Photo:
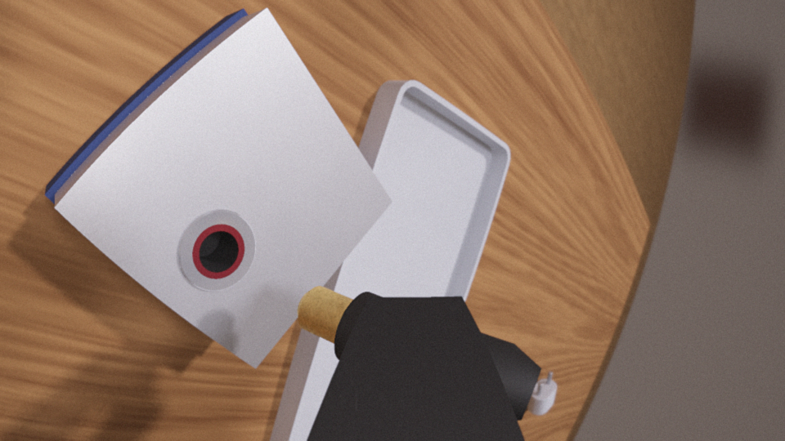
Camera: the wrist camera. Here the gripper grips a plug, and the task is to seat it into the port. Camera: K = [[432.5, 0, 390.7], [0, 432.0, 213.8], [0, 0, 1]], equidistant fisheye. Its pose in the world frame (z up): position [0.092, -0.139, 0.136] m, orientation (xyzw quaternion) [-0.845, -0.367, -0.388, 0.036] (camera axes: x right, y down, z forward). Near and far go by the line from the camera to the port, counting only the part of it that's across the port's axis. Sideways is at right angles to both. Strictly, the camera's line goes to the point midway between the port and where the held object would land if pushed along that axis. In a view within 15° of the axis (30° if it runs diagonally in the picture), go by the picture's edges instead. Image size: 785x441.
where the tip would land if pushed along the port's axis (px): x=260, y=271
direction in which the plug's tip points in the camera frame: [-0.87, -0.25, 0.43]
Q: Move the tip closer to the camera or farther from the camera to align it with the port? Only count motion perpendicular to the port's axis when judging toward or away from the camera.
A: closer
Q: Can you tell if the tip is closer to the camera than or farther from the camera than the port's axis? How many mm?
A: farther, 14.6 mm
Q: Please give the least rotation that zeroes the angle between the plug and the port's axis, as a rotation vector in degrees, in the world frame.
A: [11, -15, 0]
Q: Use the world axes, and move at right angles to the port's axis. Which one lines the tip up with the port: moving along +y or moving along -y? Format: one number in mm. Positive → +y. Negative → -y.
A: -4.0
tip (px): x=307, y=305
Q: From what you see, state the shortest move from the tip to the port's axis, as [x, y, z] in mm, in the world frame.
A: [-14.4, -4.0, 0.0]
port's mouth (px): x=219, y=252
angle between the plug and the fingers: 63°
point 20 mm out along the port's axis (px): x=250, y=277
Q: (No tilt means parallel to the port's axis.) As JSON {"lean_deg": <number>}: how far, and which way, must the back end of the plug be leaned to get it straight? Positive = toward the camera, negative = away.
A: {"lean_deg": 16}
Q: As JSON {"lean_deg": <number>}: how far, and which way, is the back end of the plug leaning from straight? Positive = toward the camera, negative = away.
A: {"lean_deg": -16}
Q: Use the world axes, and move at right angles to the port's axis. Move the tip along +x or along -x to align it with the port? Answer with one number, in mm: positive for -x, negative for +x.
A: 14.4
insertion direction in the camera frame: [-0.68, -0.22, 0.70]
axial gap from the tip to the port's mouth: 24.8 mm
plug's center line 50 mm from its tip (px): x=507, y=386
